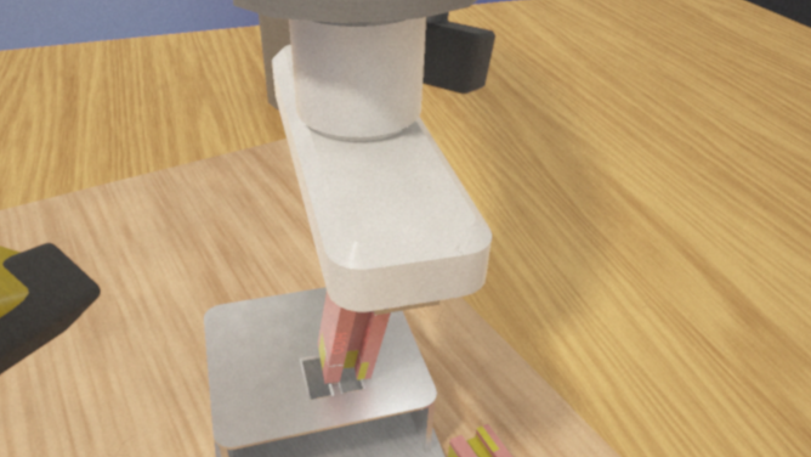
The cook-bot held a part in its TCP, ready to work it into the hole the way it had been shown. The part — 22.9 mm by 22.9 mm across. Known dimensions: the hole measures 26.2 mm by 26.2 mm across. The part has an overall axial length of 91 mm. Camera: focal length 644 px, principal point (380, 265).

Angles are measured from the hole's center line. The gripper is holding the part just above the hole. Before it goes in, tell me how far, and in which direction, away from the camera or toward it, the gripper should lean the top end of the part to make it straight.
10 degrees, away from the camera
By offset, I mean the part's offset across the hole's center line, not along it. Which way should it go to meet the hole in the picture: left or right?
Left
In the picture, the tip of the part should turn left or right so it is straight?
right
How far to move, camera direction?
1.7 mm toward the camera.
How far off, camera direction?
1.7 mm too far from the camera.
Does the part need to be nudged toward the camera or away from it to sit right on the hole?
Toward it
